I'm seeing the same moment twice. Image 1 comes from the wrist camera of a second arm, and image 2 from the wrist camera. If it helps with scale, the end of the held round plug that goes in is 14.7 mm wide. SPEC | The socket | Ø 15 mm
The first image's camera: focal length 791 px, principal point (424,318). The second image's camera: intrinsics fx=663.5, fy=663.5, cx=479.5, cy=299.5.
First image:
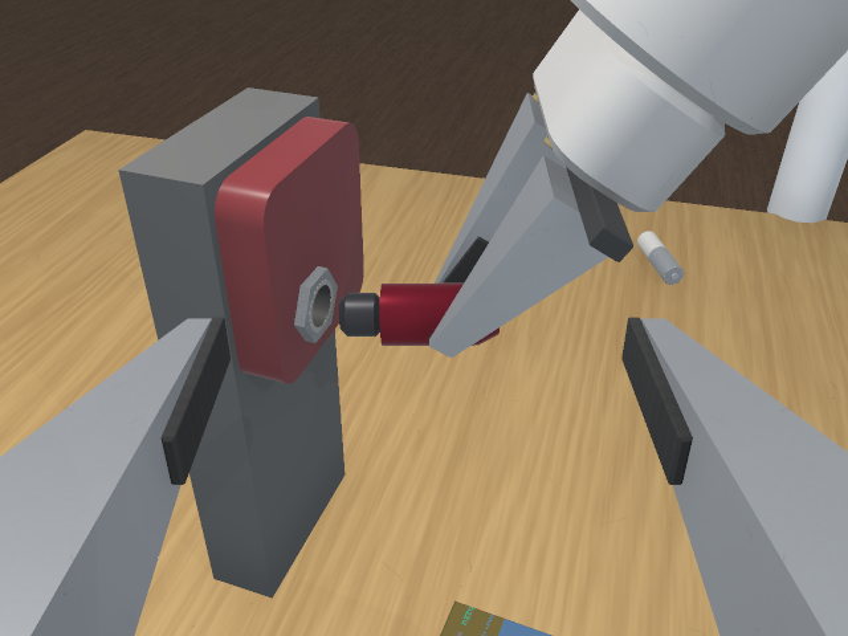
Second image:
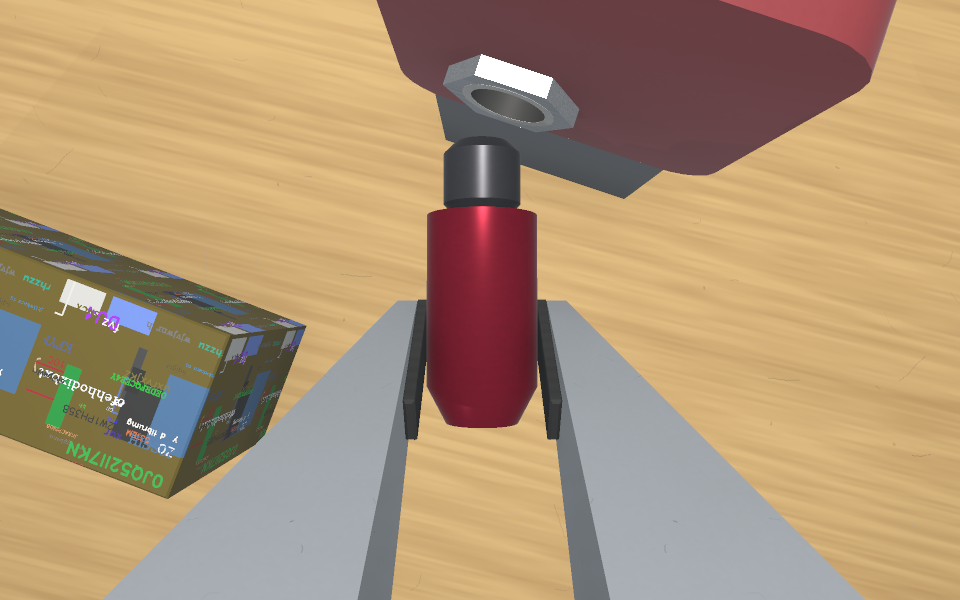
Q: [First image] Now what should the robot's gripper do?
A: Swing the held round plug's back end 13 degrees toward the bottom of the picture and 14 degrees nearer to the camera, pivoting on its tip. Shift the held round plug 1.5 mm toward the top of the picture and 1.9 mm further from the camera. Then guide it straight in.
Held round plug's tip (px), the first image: (341,314)
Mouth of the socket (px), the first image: (321,306)
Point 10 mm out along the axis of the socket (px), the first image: (348,311)
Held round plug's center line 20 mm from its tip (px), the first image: (399,314)
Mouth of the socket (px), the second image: (507,106)
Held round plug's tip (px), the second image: (481,143)
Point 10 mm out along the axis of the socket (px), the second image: (491,155)
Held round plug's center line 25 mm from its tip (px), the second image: (482,273)
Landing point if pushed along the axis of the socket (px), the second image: (495,102)
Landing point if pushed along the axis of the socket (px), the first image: (318,310)
